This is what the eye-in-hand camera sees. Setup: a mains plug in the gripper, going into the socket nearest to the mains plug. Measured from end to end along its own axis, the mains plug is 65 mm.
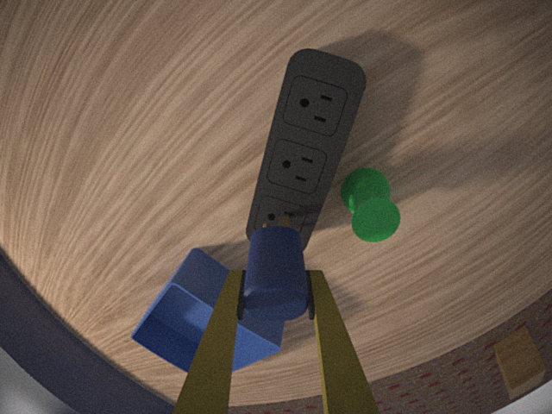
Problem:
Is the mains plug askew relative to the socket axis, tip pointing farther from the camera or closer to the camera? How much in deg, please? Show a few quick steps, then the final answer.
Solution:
Tip at [275, 225]
50 mm back along its center line: [275, 282]
If it were straight, that would be at [260, 279]
The difference has a component of 0.3 px farther from the camera
At about 1.42 px/mm, that's 0.3 / 1.42 = 0.2 mm
Its back end leans asin(0.2 / 50) = 0° that way
So: 0°
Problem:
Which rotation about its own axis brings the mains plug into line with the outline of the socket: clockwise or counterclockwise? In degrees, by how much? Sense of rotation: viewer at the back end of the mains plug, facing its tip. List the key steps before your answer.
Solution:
Across its tip, its midline runs from [263, 225] to [288, 225]
Matched to the socket, that would run from [263, 223] to [288, 228]
So it's rolled about 14° counterclockwise
So: clockwise, 14°
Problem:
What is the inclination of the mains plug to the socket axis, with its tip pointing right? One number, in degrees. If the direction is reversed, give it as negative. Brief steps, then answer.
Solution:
Tip at [275, 225]
50 mm back along its center line: [275, 282]
If it were straight, that would be at [260, 279]
The difference has a component of 15.4 px right
At about 2.04 px/mm, that's 15.4 / 2.04 = 7.5 mm
Its back end leans asin(7.5 / 50) = 9° that way, so its tip points left
So: -9
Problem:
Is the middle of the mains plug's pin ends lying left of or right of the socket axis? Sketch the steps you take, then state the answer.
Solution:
Tip at [275, 225], socket at [279, 219]
Gap along the axis ≈ 7.6 mm
Pushed straight in, it lands at [277, 220]
Its miss has a component of 2.1 px left
Scale that way ≈ 1.49 px/mm
Offset = 2.1 / 1.49 = 1.4 mm
So: left
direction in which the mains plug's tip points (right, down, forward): [0.00, -0.50, 0.87]
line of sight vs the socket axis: 31°
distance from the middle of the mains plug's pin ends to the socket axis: 1.6 mm
